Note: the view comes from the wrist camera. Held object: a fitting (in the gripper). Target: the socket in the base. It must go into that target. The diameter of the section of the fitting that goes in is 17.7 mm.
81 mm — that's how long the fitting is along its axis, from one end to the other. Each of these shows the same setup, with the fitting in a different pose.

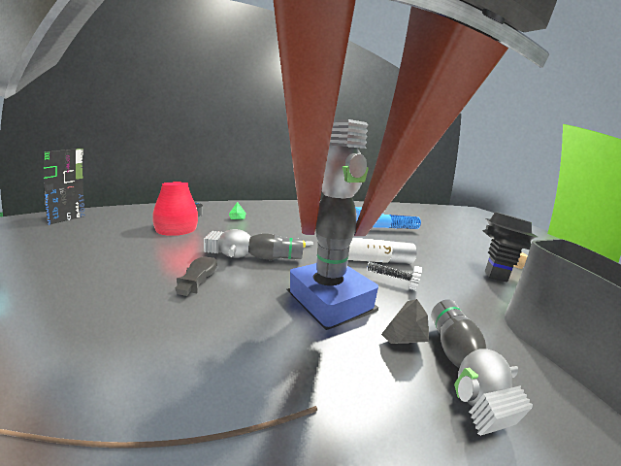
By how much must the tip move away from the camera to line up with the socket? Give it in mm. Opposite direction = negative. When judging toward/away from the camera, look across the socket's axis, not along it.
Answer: 7.3

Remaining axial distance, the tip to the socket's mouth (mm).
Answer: 9.1 mm

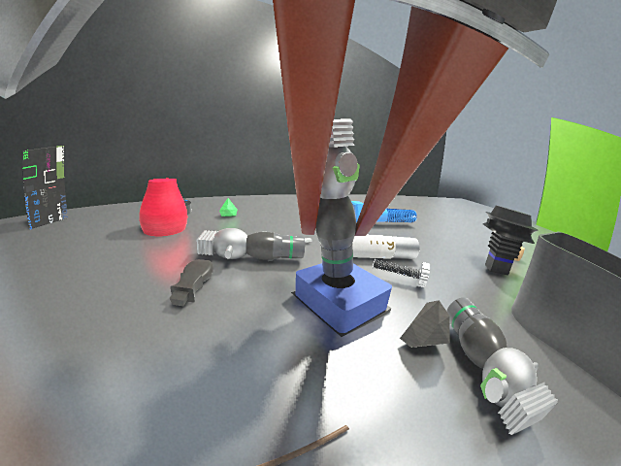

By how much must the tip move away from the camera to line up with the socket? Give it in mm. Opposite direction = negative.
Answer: -3.3

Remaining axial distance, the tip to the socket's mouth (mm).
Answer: 4.2 mm

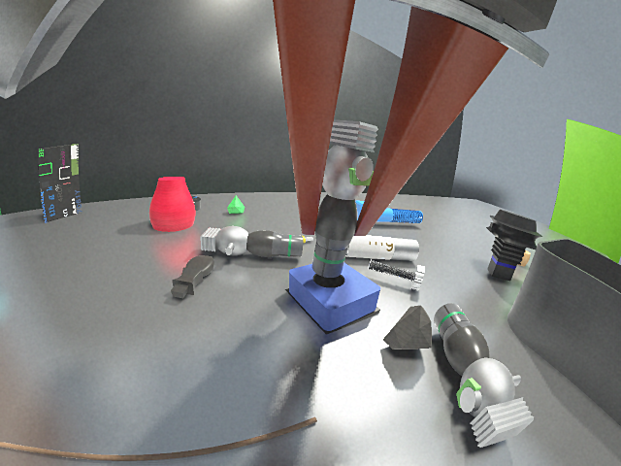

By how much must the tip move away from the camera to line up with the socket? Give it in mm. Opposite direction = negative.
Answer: 1.8

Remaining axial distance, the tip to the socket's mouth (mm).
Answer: 7.3 mm

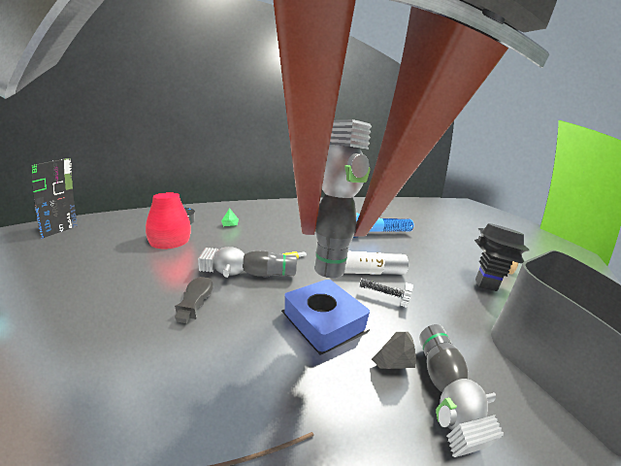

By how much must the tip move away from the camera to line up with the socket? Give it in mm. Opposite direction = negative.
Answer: 3.7

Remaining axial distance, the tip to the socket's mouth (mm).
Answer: 26.6 mm

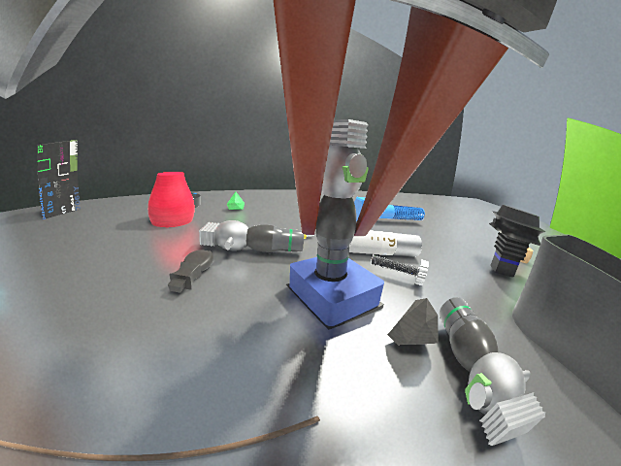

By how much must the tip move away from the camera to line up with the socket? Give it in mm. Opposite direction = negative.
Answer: 0.0

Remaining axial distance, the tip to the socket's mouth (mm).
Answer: 1.7 mm

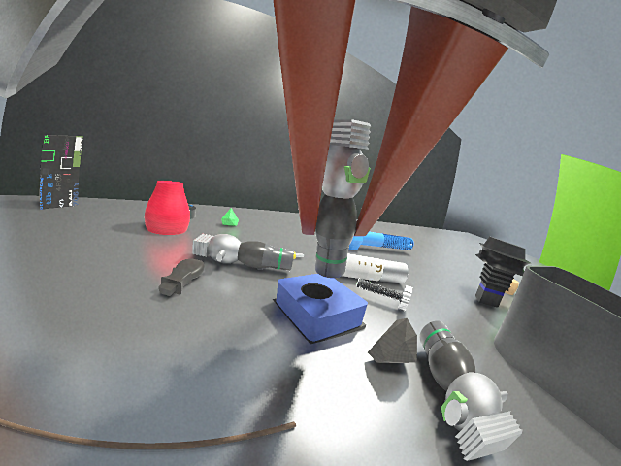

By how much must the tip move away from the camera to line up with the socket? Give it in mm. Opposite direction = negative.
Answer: 0.5

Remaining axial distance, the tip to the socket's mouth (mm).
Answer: 15.0 mm

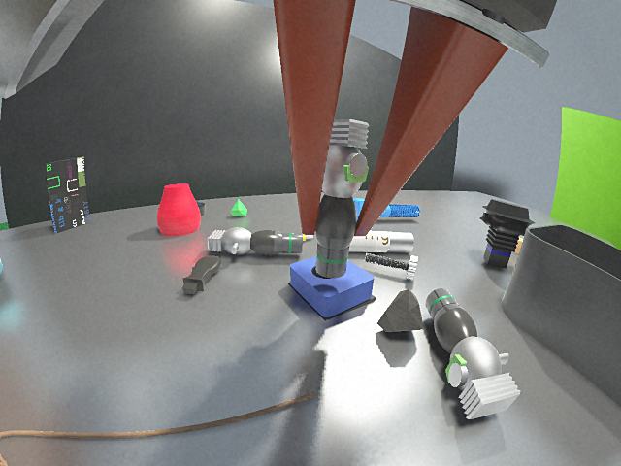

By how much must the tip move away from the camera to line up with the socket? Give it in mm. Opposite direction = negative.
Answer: 16.2

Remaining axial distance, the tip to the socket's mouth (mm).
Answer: 9.6 mm
